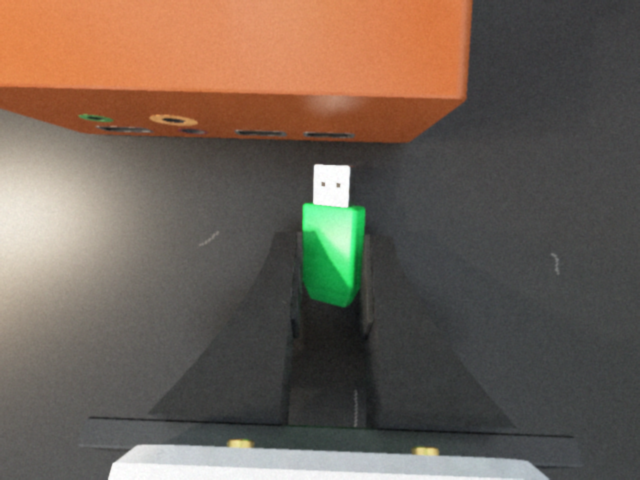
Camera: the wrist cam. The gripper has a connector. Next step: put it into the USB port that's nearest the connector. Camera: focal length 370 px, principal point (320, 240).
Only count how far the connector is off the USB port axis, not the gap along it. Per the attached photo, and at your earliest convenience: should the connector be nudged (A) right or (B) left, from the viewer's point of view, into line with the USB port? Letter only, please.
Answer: B
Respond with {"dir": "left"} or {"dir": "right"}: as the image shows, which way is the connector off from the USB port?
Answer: {"dir": "right"}
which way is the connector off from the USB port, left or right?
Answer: right
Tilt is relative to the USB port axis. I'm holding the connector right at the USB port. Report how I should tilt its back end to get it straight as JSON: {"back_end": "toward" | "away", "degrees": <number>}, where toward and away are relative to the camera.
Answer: {"back_end": "toward", "degrees": 7.2}
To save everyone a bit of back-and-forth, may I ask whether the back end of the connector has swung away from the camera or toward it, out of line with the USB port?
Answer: Away
